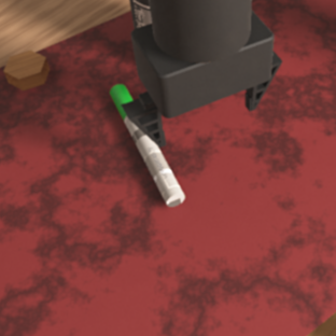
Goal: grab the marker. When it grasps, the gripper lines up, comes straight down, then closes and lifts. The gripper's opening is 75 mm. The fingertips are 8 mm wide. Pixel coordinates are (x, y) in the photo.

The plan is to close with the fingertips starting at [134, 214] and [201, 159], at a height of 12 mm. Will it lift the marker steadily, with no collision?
No.
